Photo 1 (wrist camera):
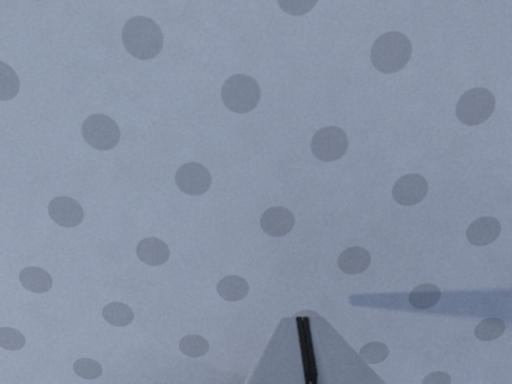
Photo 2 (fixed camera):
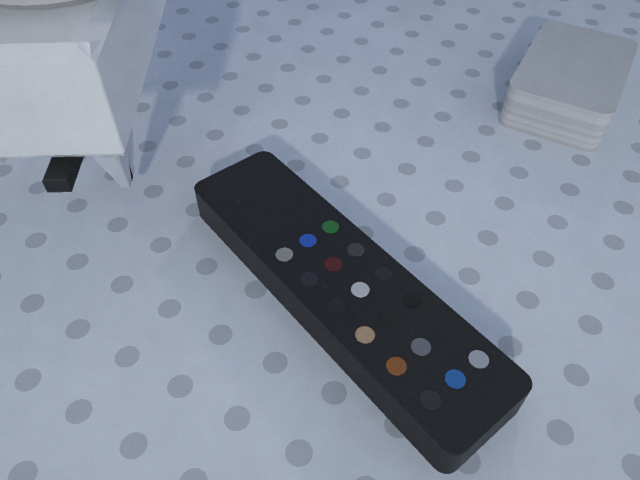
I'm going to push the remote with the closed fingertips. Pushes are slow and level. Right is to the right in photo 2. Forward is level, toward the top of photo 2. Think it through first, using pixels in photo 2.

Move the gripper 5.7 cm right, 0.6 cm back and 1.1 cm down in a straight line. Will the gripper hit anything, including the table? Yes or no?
Path of the gripper's tip: (128, 179) to (251, 205)
Height above the table: 1.0 cm to -0.1 cm
After 3.1 cm, a finger hits the remote at (195, 187).
Answer: Yes
